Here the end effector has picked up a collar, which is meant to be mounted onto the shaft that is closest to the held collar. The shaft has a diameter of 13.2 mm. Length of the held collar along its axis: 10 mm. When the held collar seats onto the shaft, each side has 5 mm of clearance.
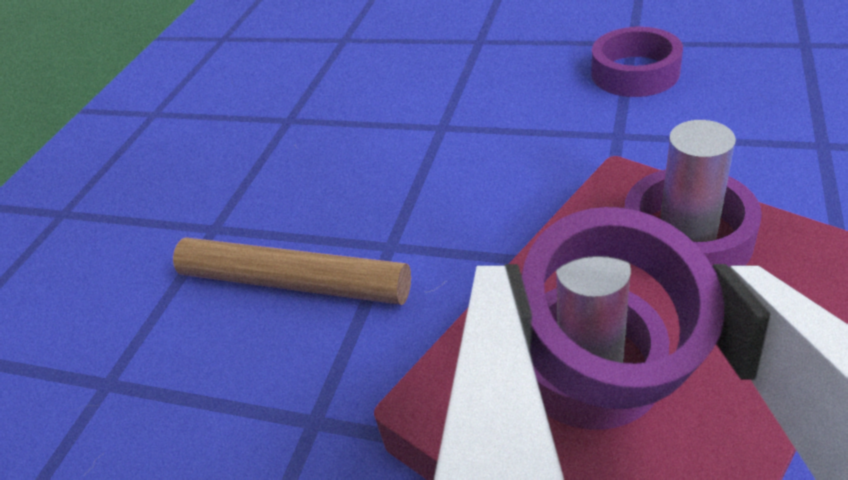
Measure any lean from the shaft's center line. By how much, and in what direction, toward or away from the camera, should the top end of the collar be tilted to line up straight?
14° away from the camera
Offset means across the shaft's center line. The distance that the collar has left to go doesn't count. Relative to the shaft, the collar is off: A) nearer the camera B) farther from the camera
A
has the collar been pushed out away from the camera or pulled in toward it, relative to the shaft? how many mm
pulled in toward the camera, 15.4 mm
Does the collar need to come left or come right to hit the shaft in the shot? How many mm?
Left, 2.6 mm
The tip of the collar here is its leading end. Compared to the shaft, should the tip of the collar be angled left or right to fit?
Right.
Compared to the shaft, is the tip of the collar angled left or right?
Left.
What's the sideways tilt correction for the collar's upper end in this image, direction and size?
Left, 11°
